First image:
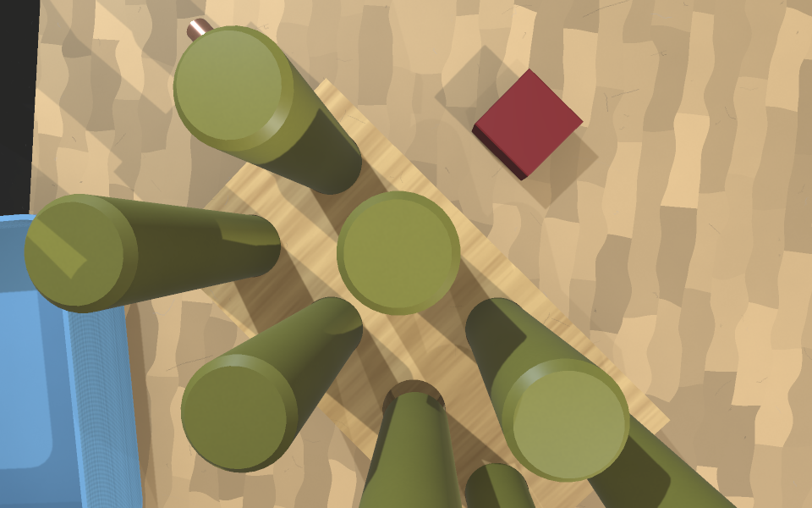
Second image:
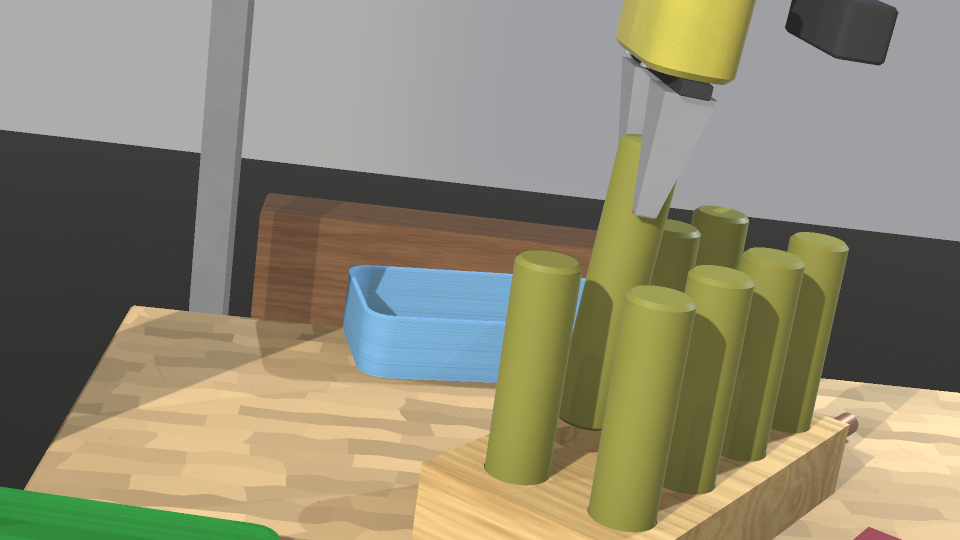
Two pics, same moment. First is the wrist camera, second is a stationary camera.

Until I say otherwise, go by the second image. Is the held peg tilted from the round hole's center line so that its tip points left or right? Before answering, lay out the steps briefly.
Tip at x=583, y=419
50 mm back along its center line: x=609, y=314
If it were straight, that would be at x=600, y=312
The difference has a component of 8.8 px right
At about 2.32 px/mm, that's 8.8 / 2.32 = 3.8 mm
Its rear end leans asin(3.8 / 50) = 4° that way, so its tip points left
Answer: left
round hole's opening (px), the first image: x=414, y=410
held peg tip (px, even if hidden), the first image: x=415, y=423
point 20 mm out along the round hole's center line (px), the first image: x=412, y=431
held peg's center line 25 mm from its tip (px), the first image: x=413, y=449
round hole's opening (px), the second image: x=581, y=438
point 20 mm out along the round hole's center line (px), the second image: x=588, y=397
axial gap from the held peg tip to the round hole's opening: 9.9 mm
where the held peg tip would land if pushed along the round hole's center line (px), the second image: x=579, y=439
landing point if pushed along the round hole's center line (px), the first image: x=416, y=413
